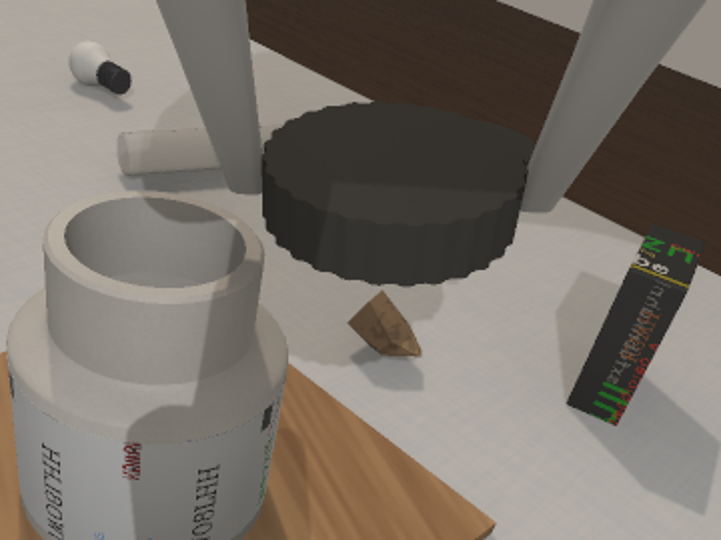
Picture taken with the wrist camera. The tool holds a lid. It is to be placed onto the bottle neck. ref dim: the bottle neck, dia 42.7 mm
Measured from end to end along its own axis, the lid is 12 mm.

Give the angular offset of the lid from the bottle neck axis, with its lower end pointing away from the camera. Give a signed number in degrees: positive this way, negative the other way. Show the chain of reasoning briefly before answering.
Lower end at [388, 214]
10 mm back along its center line: [393, 166]
If it were straight, that would be at [400, 165]
The difference has a component of 1.3 px closer to the camera
At about 2.24 px/mm, that's 1.3 / 2.24 = 0.6 mm
Its upper end leans asin(0.6 / 10) = 3° that way, so its lower end points farther from the camera
=> +3

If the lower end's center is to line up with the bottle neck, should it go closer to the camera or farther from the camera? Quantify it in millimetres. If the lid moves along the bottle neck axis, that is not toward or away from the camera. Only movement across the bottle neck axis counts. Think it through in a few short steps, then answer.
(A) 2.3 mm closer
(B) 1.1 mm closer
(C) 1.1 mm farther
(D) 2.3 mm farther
Lower end at [388, 214], bottle neck at [157, 239]
Gap along the axis ≈ 12.1 mm
Pushed straight on, it lands at [375, 268]
Its miss has a component of 5.8 px farther from the camera
Scale that way ≈ 2.5 px/mm
Offset = 5.8 / 2.5 = 2.3 mm
=> A

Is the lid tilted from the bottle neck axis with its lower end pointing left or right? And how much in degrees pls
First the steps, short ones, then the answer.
Lower end at [388, 214]
10 mm back along its center line: [393, 166]
If it were straight, that would be at [400, 165]
The difference has a component of 7.0 px left
At about 5.34 px/mm, that's 7.0 / 5.34 = 1.3 mm
Its upper end leans asin(1.3 / 10) = 7° that way, so its lower end points right
=> right, 7°
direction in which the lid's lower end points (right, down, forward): [-0.03, 0.72, 0.69]
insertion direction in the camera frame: [-0.17, 0.75, 0.64]
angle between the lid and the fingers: 30°
